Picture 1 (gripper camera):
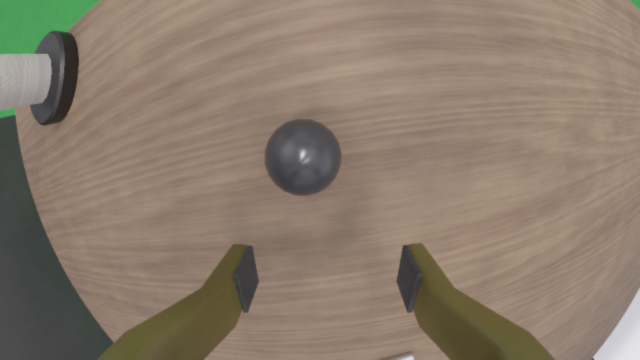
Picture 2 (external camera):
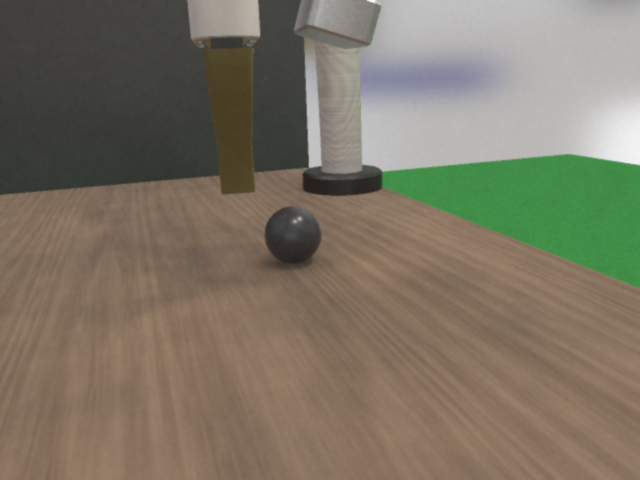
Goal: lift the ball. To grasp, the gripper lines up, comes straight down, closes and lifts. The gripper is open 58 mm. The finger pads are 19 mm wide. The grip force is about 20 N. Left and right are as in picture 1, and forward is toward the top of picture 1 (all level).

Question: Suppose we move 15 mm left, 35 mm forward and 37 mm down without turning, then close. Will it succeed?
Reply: Yes

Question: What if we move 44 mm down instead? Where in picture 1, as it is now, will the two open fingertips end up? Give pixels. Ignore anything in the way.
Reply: [276, 217] and [379, 217]

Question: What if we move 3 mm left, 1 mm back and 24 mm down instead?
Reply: [262, 236] and [379, 236]
